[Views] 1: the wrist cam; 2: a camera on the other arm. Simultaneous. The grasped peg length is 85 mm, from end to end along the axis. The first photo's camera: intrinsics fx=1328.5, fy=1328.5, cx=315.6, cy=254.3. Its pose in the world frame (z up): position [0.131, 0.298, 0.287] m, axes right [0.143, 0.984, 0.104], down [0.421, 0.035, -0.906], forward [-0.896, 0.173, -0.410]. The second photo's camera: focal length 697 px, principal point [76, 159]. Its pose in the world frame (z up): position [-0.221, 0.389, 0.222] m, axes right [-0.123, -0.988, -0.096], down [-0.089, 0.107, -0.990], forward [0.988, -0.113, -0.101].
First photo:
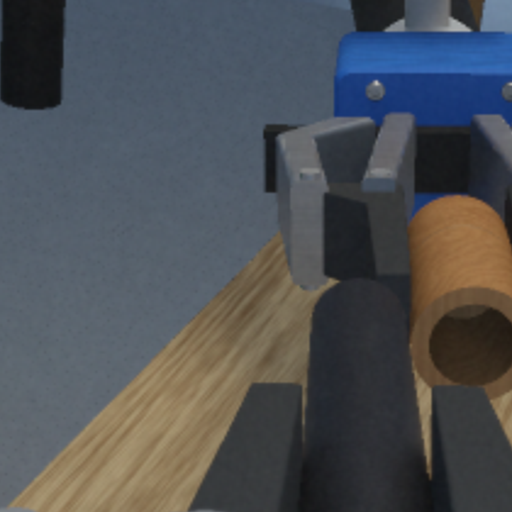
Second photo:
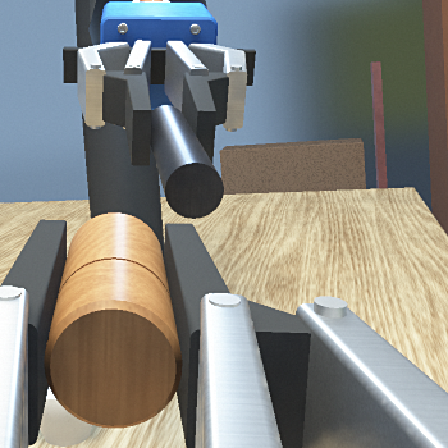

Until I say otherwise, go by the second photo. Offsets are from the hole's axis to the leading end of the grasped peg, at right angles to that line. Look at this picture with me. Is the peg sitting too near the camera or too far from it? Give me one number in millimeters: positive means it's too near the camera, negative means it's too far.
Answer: +7.6 mm

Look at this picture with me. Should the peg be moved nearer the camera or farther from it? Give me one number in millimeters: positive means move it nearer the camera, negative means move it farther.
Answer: -7.6 mm

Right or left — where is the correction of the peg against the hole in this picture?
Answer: Left

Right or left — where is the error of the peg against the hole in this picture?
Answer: Right

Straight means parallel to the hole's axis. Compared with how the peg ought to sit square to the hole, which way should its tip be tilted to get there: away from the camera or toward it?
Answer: Toward it

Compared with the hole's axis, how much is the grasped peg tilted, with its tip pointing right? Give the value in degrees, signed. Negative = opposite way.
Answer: 0
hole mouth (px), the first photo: [473, 345]
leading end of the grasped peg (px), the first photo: [358, 323]
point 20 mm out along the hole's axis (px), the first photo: [482, 396]
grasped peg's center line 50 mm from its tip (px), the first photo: [363, 459]
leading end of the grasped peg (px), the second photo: [194, 190]
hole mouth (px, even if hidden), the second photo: [115, 258]
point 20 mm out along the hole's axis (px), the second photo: [115, 233]
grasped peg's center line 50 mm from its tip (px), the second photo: [175, 146]
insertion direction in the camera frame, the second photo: [-0.06, 0.18, -0.98]
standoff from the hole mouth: 19.6 mm
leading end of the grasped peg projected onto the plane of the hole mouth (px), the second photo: [203, 210]
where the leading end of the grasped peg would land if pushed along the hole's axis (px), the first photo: [359, 279]
